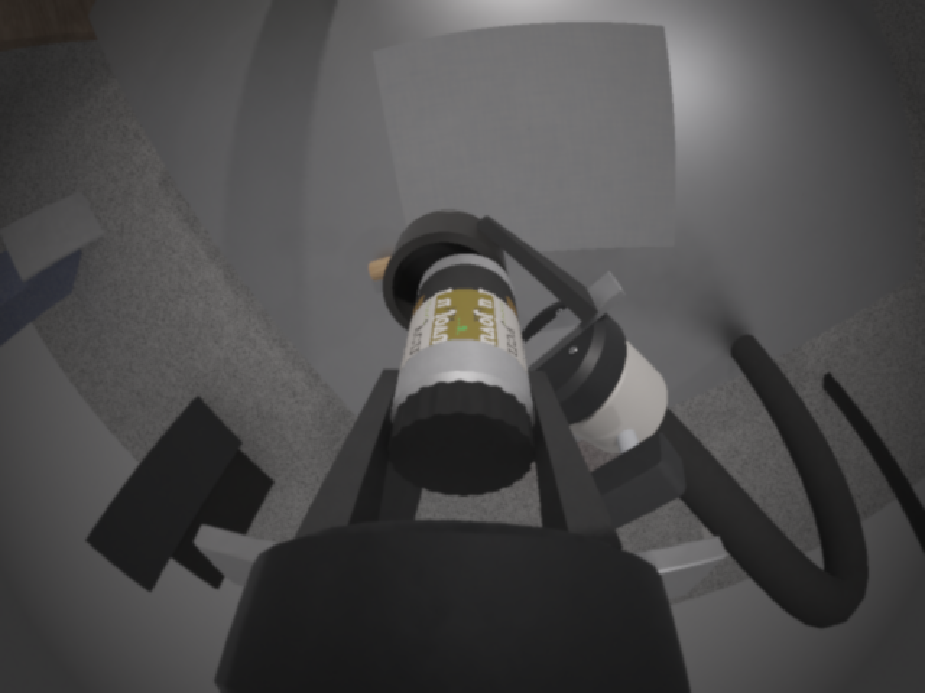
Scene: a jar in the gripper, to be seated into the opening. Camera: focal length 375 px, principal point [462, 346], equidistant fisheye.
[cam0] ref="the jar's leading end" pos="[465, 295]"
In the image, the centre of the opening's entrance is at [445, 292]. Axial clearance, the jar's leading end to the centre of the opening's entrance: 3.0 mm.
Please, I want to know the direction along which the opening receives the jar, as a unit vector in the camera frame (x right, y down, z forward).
[0.02, -0.62, 0.79]
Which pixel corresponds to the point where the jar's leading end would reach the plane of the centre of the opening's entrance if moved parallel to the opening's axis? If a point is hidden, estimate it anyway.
[466, 292]
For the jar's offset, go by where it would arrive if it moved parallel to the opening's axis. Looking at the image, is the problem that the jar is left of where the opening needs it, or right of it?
It's right of it.
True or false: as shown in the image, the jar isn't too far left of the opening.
True
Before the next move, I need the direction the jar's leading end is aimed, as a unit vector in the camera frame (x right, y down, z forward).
[0.02, -0.62, 0.79]
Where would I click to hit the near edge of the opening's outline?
[448, 242]
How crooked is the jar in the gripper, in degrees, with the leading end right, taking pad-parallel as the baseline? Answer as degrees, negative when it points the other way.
0
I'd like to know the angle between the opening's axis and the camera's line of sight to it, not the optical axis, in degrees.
30 degrees
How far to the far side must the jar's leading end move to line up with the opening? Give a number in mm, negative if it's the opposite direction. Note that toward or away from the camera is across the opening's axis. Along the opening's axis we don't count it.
1.0
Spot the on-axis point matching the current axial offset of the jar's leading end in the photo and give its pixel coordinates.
[445, 295]
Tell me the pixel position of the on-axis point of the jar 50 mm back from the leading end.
[464, 362]
